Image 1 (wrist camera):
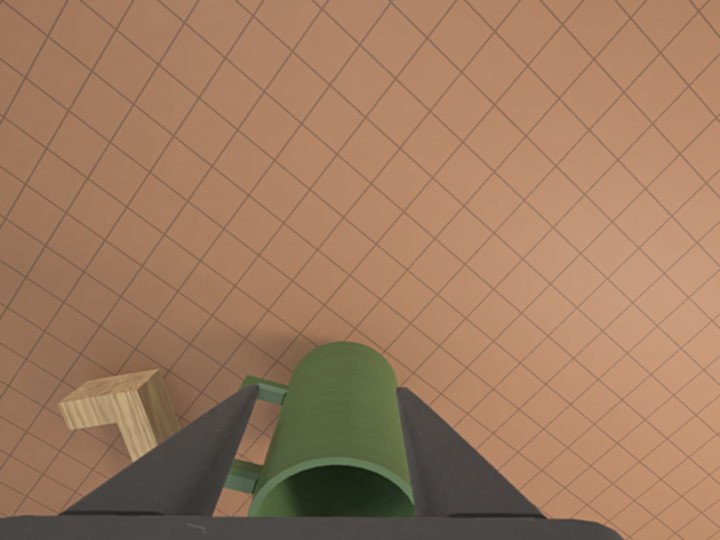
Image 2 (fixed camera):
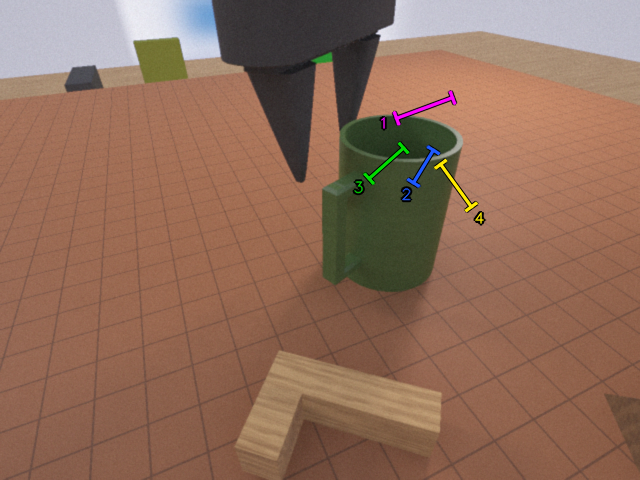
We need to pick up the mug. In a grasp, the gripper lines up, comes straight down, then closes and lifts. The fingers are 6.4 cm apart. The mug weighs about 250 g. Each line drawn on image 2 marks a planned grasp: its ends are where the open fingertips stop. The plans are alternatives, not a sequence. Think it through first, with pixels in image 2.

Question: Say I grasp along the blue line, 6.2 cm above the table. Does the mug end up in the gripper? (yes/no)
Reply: Open fingertips: (413, 182) and (433, 150)
Way in: clear.
The fingers overlap it by 4.2 cm from their tips.
Width at the pads: 0.3 cm
Once gripped, the pads press on it head-on.
Weight: about 250 g
Center of mass: (385, 214), 4.4 cm horizontally from the middle of where it's gripped
The pads can hold that.
Answer: yes

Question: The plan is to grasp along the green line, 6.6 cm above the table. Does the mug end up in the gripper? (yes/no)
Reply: Open fingertips: (369, 178) and (403, 148)
Way in: clear.
The fingers overlap it by 3.8 cm from their tips.
Width at the pads: 1.0 cm
Once gripped, the pads press on it about 5° from head-on.
Weight: about 250 g
Center of mass: (385, 214), 4.2 cm horizontally from the middle of where it's gripped
The pads can hold that.
Answer: yes
